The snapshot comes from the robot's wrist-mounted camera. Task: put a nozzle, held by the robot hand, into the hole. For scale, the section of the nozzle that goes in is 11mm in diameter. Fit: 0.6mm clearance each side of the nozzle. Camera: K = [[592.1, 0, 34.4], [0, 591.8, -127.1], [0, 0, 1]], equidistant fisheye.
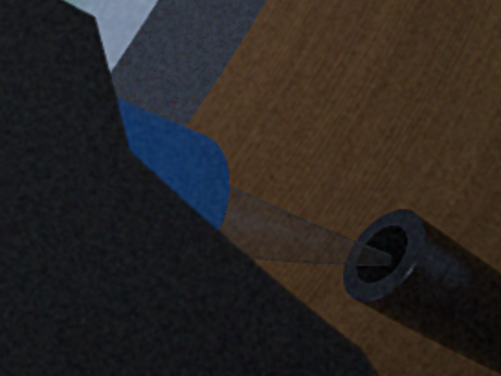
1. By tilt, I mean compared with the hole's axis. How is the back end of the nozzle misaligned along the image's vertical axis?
Tilted down

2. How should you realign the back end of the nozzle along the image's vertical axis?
Tilt it up

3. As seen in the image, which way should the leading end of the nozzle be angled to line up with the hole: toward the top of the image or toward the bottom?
bottom

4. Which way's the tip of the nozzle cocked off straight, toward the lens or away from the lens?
Away

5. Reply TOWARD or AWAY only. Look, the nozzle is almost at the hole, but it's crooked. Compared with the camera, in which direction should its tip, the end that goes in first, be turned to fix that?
TOWARD

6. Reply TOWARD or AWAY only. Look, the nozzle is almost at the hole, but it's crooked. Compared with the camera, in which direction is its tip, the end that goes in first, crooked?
AWAY

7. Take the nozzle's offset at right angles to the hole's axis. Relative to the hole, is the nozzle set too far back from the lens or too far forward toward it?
Too far forward toward the lens, 5.3 mm.
